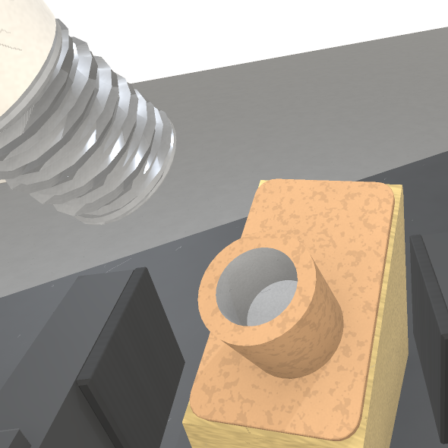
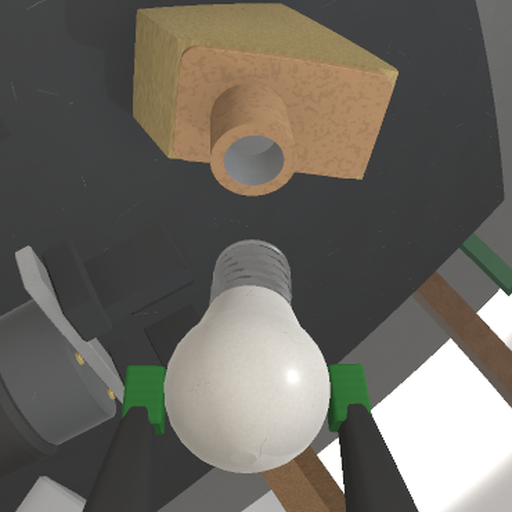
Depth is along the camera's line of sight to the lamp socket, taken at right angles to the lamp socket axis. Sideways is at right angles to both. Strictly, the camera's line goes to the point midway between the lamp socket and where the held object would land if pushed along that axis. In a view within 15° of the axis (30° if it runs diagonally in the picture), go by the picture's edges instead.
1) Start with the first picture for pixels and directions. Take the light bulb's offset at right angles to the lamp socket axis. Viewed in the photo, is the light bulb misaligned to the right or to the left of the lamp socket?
Left

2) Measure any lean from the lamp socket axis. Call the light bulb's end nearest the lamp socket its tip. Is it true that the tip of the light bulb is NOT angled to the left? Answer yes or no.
yes

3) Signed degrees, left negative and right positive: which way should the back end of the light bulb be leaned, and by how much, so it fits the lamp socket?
+11°

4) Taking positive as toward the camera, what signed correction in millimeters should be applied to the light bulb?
-3.0 mm
